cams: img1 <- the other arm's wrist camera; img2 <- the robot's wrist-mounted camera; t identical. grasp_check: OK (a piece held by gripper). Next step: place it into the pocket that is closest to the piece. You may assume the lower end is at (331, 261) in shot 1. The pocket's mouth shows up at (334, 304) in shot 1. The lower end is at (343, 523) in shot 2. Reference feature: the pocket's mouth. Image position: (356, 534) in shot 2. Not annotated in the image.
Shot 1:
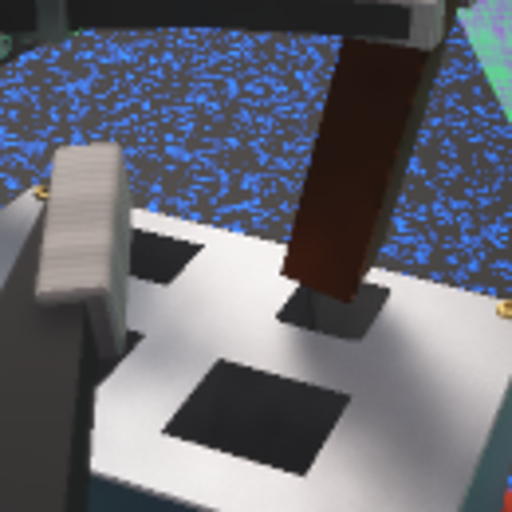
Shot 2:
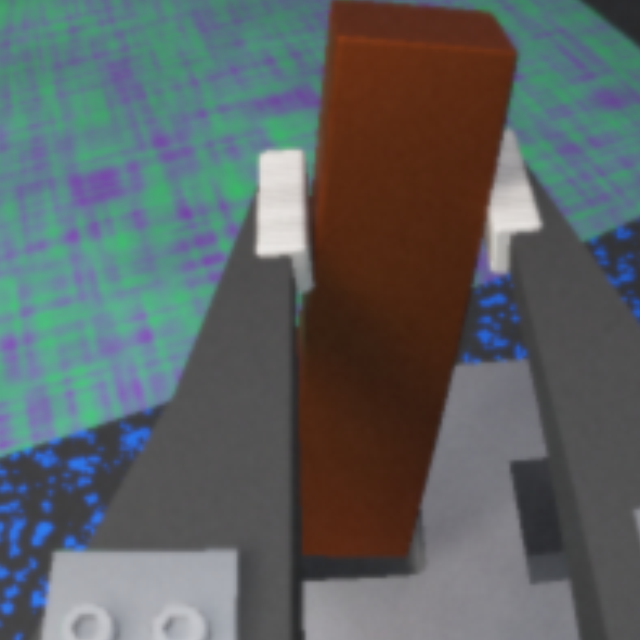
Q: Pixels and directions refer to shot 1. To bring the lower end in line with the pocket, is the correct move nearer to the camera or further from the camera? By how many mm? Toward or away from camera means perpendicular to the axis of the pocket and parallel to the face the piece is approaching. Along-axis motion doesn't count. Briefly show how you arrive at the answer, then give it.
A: Shot 1: lower end at (331, 261), pocket at (334, 304)
Shot 2: lower end at (343, 523), pocket at (356, 534)
Let g be the gap along the axis, d the offset away from shot 1's camera, and s the offset to the right in shot 1
s ≈ -1.5 mm
In shot 1 it looks 8.2 mm out along the axis: 0.87 g + 0.5 d = 8.2
In shot 2 it looks -2.1 mm across the axis (right is positive): -0.97 d - 0.25 s = -2.1
Solving: g = 8.0 mm, d = 2.6 mm
=> Nearer, 2.6 mm

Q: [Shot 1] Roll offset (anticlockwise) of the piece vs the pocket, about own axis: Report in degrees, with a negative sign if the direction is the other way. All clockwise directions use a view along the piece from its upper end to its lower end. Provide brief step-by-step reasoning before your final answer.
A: Across its lower end, its midline runs from (297, 246) to (367, 276)
Matched to the pocket, that would run from (297, 246) to (366, 276)
So it's rolled about 0°
=> 0

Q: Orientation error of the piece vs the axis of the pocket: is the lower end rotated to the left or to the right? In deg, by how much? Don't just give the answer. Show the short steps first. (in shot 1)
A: Lower end at (331, 261)
50 mm back along its center line: (393, 50)
If it were straight, that would be at (358, 21)
The difference has a component of 37.9 px to the right
At about 5.58 px/mm, that's 37.9 / 5.58 = 6.8 mm
Its upper end leans asin(6.8 / 50) = 8° that way, so its lower end points to the left
=> Left, 8°

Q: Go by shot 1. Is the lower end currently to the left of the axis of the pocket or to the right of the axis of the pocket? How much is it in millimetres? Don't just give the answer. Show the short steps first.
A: Lower end at (331, 261), pocket at (334, 304)
Gap along the axis ≈ 8.0 mm
Pushed straight in, it lands at (327, 296)
Its miss has a component of 7.5 px to the left
Scale that way ≈ 5.05 px/mm
Offset = 7.5 / 5.05 = 1.5 mm
=> Left, 1.5 mm

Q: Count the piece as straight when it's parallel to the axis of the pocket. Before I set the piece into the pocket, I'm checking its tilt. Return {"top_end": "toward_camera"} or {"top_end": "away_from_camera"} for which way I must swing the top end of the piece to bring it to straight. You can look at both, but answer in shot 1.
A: {"top_end": "away_from_camera"}

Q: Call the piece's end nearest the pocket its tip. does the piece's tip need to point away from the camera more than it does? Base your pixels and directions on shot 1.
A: no
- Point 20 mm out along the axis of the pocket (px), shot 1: (344, 213)
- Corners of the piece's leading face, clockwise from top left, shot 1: (315, 219), (383, 247), (349, 306), (278, 276)
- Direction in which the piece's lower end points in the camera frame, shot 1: [-0.18, 0.80, 0.57]
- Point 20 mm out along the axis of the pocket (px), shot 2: (352, 474)
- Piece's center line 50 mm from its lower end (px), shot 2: (383, 280)
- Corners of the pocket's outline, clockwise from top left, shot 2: (289, 494), (419, 487), (427, 574), (289, 581)
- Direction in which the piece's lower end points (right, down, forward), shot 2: [-0.08, 0.90, 0.44]
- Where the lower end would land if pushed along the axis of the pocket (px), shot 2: (345, 545)

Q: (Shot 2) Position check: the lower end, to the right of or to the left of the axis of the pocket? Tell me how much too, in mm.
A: Left, 2.1 mm

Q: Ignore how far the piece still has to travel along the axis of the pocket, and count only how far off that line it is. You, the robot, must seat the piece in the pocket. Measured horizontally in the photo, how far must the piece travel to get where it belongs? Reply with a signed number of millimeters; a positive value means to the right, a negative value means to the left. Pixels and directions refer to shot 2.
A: +2.1 mm

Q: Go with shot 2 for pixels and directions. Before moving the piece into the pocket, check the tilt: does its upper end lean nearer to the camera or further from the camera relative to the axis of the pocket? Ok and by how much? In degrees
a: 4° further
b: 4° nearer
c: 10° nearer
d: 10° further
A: d

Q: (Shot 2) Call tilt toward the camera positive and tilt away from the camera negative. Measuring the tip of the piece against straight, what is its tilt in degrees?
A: +10°
